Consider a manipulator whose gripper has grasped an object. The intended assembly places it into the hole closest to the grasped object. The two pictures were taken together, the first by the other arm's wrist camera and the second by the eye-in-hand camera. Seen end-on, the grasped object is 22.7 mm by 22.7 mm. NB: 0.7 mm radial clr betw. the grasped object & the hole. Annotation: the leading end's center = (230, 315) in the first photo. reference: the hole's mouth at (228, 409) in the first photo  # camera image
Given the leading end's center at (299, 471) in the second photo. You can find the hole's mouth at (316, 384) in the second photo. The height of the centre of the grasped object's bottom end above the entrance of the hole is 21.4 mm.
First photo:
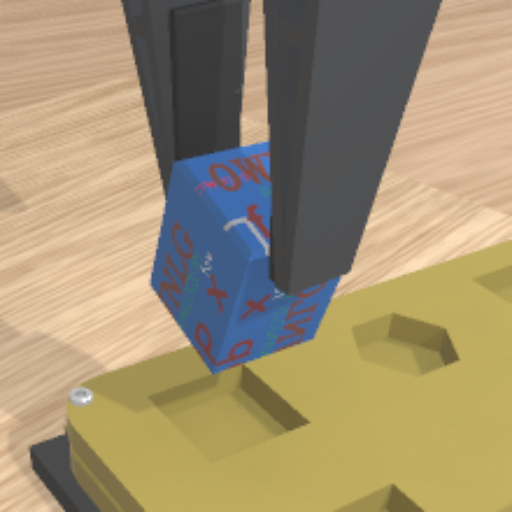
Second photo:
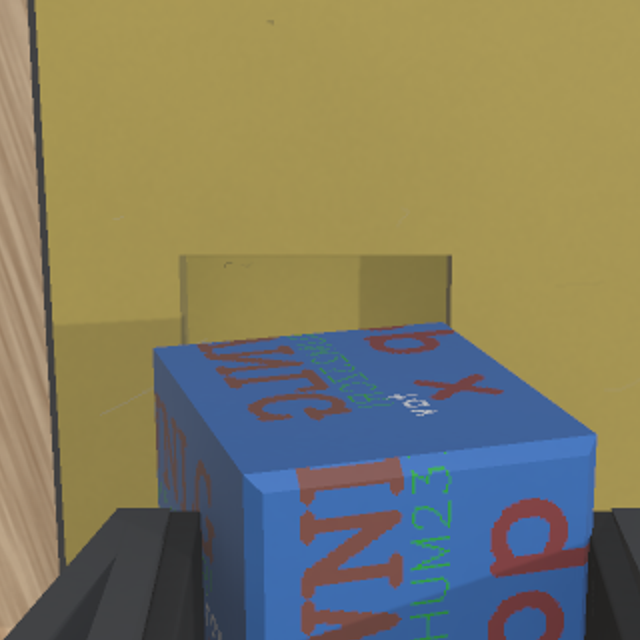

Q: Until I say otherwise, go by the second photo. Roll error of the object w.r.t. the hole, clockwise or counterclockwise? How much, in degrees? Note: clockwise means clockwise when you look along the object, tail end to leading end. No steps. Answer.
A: 0°
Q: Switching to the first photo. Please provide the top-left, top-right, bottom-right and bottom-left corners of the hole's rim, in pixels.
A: (146, 396), (242, 363), (310, 422), (211, 462)
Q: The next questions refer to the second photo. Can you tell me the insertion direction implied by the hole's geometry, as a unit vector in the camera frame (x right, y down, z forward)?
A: [0.00, -0.29, 0.96]
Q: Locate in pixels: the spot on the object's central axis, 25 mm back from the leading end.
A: (408, 606)
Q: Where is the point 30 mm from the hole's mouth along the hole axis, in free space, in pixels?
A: (309, 513)
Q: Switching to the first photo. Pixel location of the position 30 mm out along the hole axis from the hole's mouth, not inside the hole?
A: (236, 275)
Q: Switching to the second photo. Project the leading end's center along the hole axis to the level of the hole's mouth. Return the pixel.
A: (305, 385)
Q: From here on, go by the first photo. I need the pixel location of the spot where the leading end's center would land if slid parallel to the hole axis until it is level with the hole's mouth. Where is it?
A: (225, 407)
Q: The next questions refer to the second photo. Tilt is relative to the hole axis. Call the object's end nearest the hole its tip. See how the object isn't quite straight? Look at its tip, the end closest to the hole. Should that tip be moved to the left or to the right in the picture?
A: Right
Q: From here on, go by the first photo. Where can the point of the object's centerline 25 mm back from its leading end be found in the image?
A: (264, 209)
